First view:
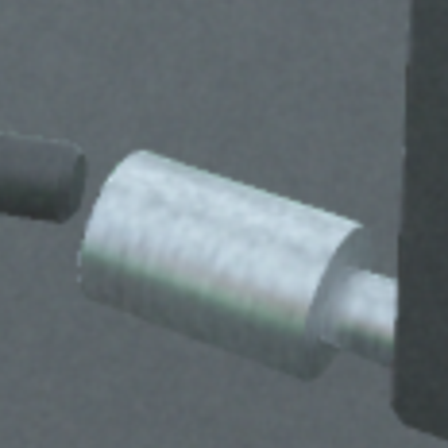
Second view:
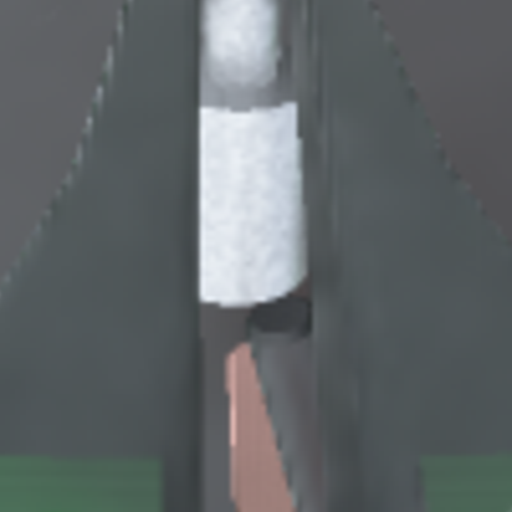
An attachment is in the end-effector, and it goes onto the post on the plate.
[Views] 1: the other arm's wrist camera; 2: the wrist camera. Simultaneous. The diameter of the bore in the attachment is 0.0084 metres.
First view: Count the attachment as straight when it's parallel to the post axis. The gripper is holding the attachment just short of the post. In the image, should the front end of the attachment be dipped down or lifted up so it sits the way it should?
down
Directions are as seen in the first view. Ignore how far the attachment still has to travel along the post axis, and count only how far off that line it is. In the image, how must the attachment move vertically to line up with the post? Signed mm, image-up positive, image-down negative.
+3.3 mm
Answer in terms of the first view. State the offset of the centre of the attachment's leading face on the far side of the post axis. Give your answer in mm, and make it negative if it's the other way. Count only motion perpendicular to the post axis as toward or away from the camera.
6.4
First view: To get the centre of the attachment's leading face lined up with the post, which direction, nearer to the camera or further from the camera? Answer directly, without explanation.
Nearer
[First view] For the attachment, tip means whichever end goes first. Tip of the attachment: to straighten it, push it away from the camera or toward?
Toward
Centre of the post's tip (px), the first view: [77, 184]
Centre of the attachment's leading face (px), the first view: [116, 225]
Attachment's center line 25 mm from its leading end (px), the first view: [357, 311]
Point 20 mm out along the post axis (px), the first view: [289, 216]
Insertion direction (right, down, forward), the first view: [-0.92, -0.16, 0.34]
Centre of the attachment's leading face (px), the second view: [234, 263]
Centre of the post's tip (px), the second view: [280, 314]
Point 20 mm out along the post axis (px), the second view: [240, 161]
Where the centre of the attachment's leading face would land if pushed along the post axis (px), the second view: [240, 283]
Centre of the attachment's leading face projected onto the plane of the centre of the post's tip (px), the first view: [88, 221]
